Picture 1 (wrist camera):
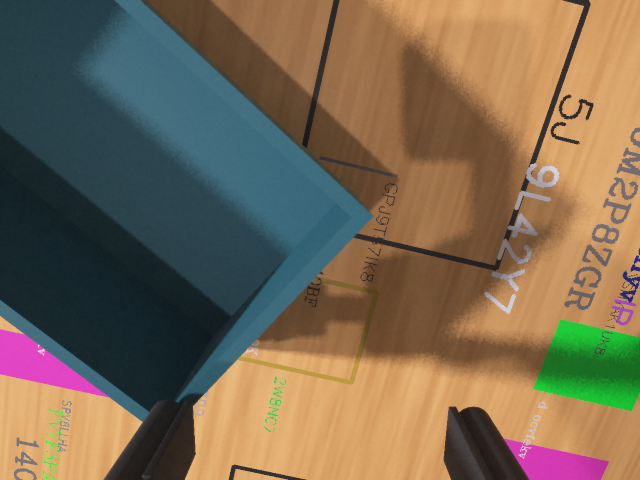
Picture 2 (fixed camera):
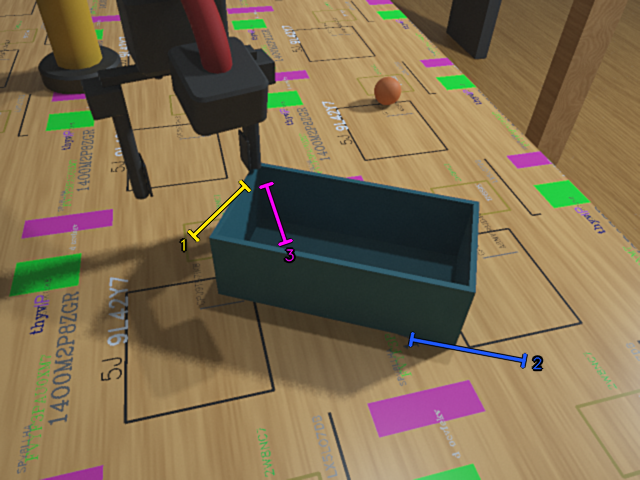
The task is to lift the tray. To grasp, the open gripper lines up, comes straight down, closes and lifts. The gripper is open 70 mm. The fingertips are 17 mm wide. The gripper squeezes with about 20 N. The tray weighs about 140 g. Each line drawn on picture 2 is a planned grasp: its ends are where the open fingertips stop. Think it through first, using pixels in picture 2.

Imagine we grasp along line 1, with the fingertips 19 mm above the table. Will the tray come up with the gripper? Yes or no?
Open fingertips: (193, 235) and (244, 186)
Way in: clear.
Between the pads: nothing. They close 10 mm to the side of it.
Answer: No
